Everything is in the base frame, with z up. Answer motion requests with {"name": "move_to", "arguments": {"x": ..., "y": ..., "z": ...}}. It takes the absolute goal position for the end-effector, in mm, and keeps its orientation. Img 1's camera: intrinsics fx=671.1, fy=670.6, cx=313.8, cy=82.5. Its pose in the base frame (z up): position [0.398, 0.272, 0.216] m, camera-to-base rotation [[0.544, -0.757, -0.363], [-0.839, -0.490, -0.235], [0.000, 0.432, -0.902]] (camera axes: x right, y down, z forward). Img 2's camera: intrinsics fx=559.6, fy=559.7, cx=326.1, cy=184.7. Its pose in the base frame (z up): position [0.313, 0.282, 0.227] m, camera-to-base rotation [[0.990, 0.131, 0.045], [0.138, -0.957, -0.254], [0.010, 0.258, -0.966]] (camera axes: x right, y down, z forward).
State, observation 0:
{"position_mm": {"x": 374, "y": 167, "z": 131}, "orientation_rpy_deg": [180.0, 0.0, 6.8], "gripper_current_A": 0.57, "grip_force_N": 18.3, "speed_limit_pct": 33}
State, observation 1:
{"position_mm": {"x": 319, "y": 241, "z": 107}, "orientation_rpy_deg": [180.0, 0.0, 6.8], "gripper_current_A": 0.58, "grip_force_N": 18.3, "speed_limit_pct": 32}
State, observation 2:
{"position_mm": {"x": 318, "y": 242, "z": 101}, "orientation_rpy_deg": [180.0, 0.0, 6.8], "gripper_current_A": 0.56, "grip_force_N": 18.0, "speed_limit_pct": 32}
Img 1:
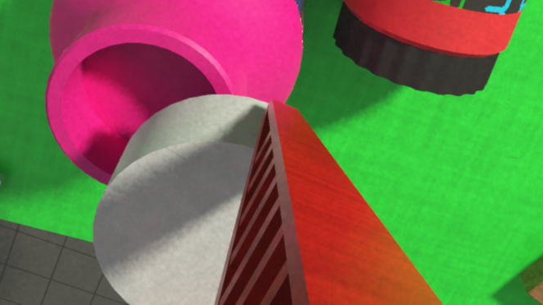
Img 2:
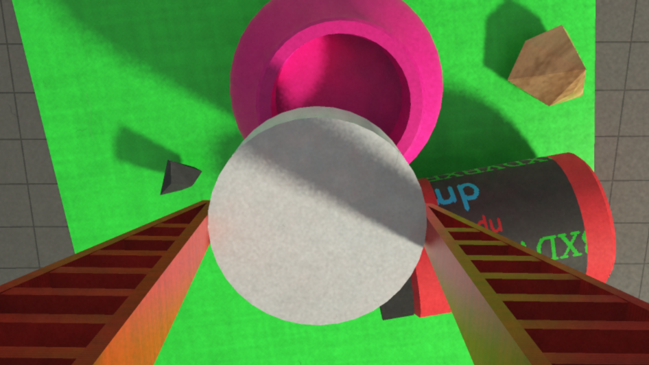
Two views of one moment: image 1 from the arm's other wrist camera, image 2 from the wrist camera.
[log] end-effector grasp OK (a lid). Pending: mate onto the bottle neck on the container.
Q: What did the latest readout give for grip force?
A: 18.0 N

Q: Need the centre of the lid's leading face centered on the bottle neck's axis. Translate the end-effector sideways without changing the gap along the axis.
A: {"name": "move_to", "arguments": {"x": 320, "y": 265, "z": 101}}

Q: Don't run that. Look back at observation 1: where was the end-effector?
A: {"x": 319, "y": 241, "z": 107}
